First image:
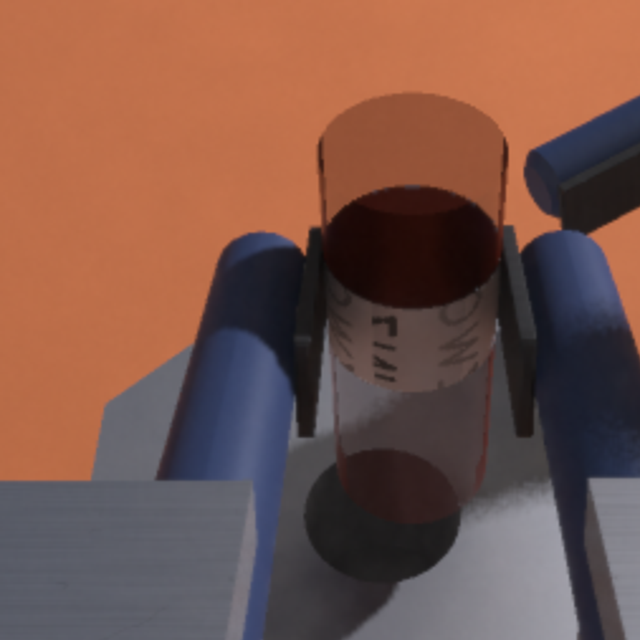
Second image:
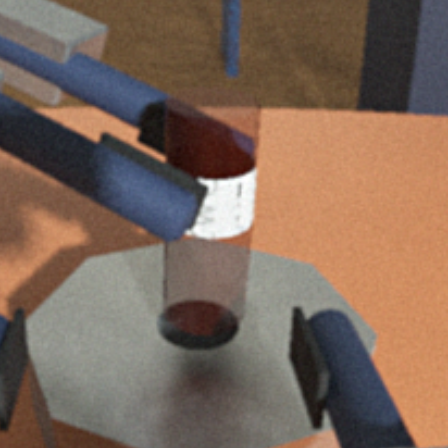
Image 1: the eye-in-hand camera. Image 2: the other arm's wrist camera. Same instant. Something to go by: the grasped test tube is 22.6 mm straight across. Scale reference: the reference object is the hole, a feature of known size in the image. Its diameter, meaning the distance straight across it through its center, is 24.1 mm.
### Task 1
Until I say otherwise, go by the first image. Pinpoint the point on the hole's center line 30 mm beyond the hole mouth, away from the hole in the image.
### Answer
[384, 387]
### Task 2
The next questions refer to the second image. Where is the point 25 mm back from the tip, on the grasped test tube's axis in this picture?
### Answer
[207, 235]
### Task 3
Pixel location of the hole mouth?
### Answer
[197, 323]
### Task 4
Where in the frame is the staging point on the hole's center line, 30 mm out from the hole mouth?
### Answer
[201, 234]
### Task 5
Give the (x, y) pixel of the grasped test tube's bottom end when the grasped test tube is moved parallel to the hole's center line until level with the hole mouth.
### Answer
[202, 335]
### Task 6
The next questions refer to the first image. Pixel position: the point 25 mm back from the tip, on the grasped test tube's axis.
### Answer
[411, 354]
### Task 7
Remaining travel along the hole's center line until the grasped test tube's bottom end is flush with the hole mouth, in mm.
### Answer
8 mm
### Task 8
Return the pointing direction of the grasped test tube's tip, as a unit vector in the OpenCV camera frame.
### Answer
[0.01, 0.74, 0.67]
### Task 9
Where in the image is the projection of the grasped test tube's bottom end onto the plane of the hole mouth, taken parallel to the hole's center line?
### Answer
[410, 494]
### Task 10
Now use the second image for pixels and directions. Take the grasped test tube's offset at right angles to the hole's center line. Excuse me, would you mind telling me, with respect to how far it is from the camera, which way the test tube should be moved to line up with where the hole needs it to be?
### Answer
Farther from the camera
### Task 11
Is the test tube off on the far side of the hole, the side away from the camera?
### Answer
No
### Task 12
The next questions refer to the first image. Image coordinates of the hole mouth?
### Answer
[382, 512]
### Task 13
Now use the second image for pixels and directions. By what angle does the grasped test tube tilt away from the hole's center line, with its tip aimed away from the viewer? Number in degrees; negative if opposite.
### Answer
-1
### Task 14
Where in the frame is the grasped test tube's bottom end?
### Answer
[203, 313]
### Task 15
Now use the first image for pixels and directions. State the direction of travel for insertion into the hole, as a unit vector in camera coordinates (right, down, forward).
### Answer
[-0.01, 0.74, 0.67]
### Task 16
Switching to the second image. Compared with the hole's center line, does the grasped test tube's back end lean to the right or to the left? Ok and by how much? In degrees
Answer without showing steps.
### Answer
1 degree right
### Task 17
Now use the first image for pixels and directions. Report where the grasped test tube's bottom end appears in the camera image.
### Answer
[411, 463]
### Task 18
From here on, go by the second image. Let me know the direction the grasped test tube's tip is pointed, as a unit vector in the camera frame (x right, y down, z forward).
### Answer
[0.00, 0.82, 0.57]
